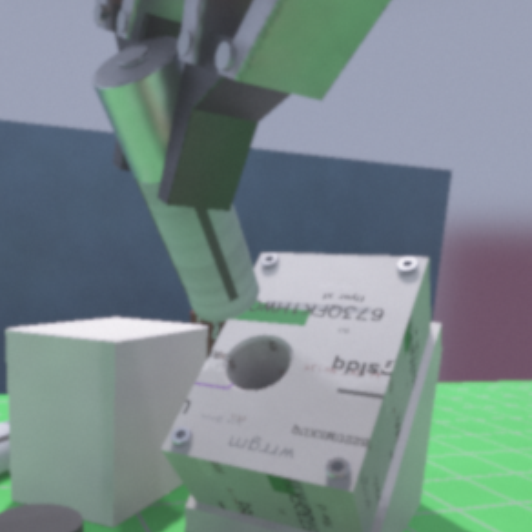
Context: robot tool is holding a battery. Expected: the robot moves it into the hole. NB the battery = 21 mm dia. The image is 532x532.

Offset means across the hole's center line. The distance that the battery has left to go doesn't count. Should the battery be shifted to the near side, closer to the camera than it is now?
Yes

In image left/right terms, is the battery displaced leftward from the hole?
Yes

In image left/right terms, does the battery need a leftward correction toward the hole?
No
